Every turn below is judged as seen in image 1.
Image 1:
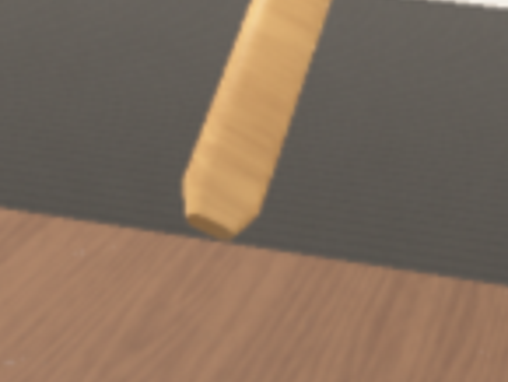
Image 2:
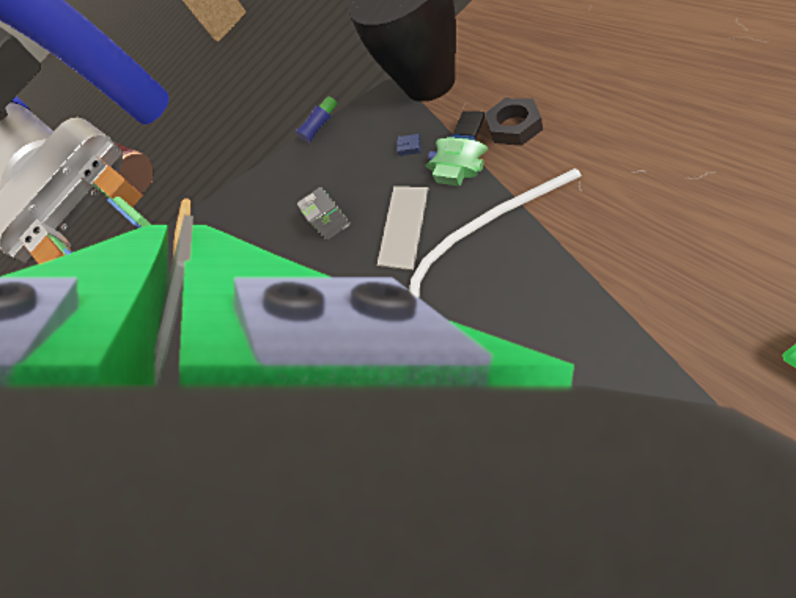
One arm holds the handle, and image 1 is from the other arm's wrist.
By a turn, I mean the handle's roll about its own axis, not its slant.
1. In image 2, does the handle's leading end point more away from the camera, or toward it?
away
